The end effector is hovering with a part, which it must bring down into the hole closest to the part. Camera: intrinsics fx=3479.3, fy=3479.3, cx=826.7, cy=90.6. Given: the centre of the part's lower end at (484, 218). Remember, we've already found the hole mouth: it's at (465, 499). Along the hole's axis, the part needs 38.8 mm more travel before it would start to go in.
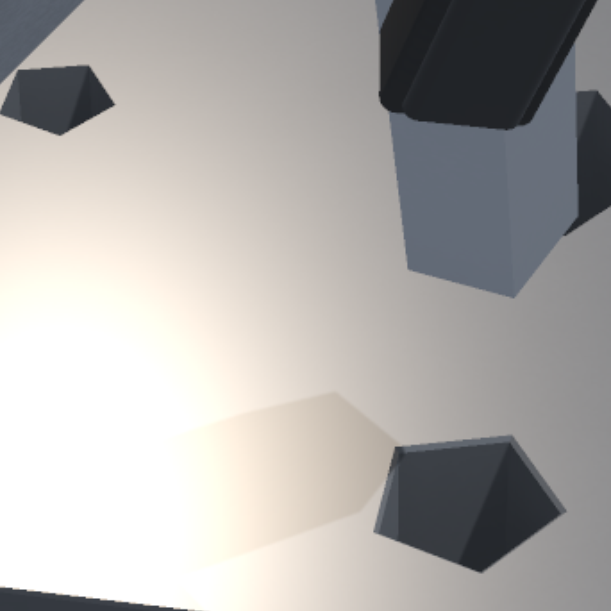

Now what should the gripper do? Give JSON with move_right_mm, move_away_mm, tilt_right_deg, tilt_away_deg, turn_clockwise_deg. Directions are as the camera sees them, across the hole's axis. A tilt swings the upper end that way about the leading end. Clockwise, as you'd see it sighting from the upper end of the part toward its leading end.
{"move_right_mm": -0.9, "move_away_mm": 0.2, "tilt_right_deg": 3, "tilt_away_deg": 23, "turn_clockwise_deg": 9}
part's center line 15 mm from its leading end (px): (479, 147)
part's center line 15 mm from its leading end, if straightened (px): (488, 97)
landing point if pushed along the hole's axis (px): (475, 500)
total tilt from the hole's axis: 23°
